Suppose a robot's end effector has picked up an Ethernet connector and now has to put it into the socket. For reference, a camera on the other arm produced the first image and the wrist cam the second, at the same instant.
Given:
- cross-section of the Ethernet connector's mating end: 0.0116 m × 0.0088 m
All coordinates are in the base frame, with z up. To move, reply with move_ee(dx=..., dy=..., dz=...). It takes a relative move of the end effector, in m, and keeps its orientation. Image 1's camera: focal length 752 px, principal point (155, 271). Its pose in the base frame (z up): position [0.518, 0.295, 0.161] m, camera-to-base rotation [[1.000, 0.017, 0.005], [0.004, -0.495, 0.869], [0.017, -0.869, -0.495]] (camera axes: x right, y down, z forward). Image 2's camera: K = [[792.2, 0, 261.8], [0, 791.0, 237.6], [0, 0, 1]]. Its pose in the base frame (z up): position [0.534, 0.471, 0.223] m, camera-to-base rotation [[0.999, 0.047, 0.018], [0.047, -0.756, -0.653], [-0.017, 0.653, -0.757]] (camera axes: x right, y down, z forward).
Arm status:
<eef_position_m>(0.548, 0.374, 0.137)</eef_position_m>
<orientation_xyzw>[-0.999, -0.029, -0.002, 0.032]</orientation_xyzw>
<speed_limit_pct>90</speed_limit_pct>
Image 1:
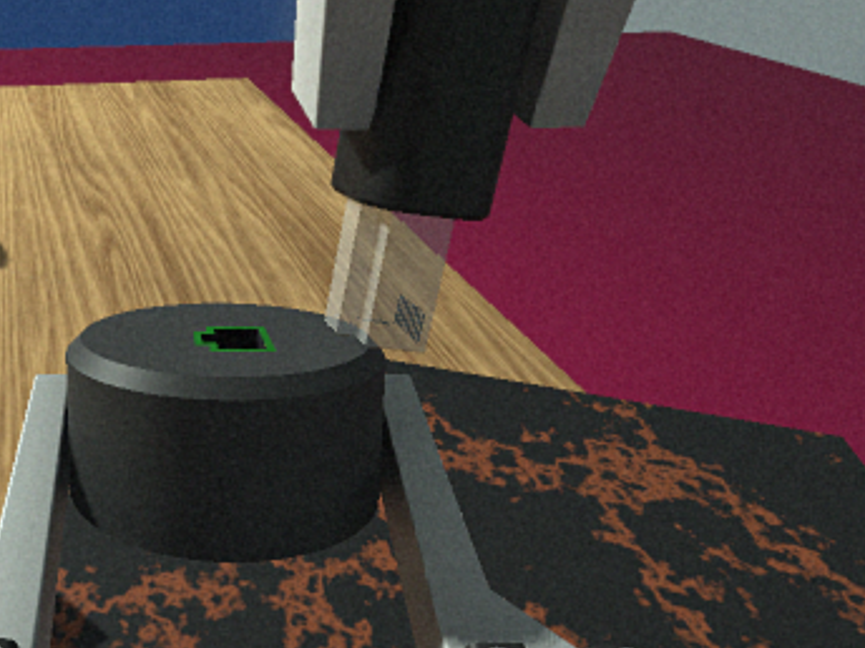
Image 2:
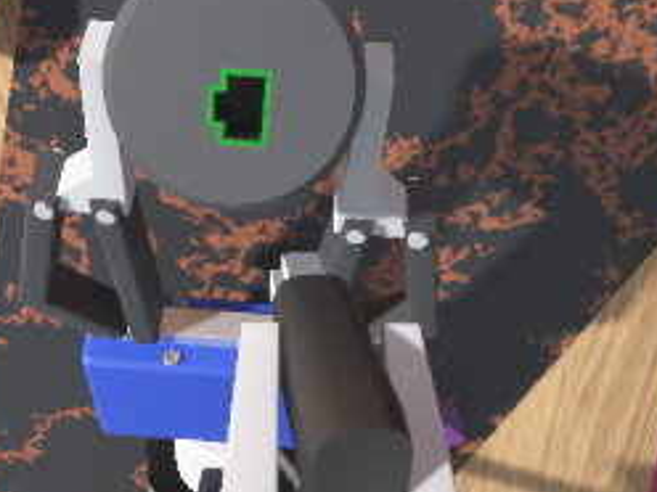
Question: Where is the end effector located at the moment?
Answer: (0.548, 0.374, 0.137)
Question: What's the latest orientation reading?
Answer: [-0.999, -0.029, -0.002, 0.032]
